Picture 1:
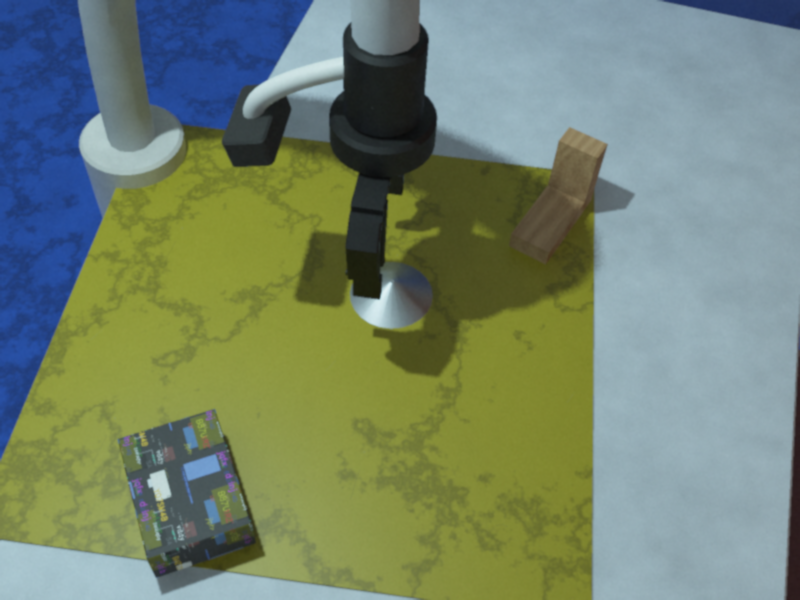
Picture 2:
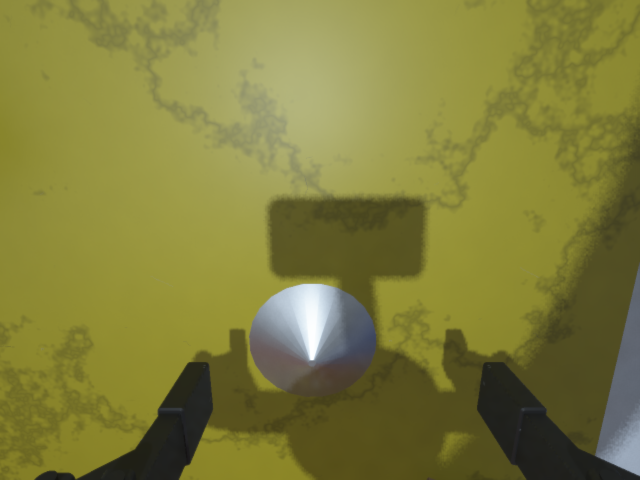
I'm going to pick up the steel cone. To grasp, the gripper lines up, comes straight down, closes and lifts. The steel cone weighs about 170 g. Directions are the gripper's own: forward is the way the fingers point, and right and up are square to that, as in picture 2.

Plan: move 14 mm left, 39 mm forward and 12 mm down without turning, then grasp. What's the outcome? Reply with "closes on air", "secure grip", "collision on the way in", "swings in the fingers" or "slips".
slips

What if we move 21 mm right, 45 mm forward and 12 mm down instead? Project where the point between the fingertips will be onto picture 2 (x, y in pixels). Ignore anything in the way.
[378, 345]

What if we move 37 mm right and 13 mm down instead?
[443, 416]

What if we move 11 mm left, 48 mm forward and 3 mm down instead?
[315, 327]

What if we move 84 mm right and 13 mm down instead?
[566, 416]

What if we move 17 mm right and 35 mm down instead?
[387, 461]

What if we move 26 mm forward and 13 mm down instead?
[340, 371]
